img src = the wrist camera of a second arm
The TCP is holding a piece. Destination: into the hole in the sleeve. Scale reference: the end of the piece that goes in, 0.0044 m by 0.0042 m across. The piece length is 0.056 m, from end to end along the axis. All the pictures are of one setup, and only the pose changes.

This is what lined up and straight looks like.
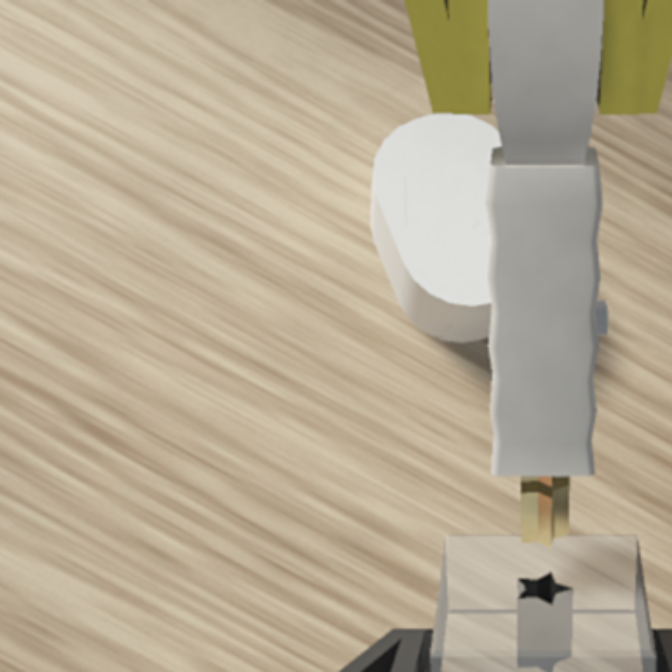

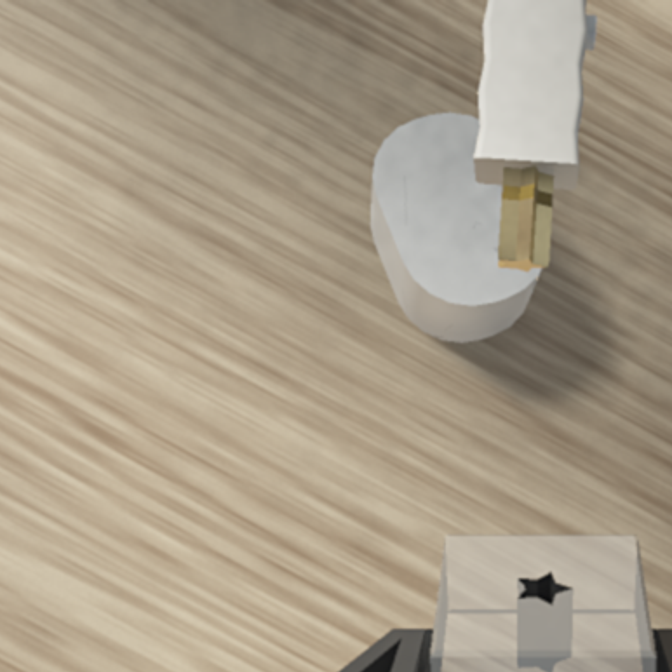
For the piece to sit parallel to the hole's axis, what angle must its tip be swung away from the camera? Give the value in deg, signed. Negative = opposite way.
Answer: 34
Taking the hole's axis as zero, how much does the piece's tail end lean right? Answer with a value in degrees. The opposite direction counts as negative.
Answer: 4
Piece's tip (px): [520, 265]
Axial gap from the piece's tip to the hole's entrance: 28.6 mm

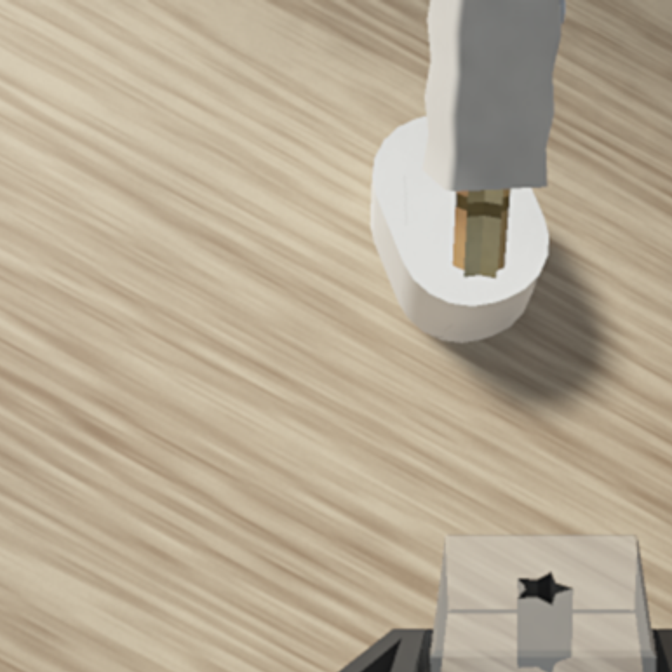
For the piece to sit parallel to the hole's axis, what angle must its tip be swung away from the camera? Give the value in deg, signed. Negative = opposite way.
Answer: -1
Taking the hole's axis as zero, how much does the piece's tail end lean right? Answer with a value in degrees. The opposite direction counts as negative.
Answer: 5
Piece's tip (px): [478, 270]
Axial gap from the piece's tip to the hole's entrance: 28.2 mm
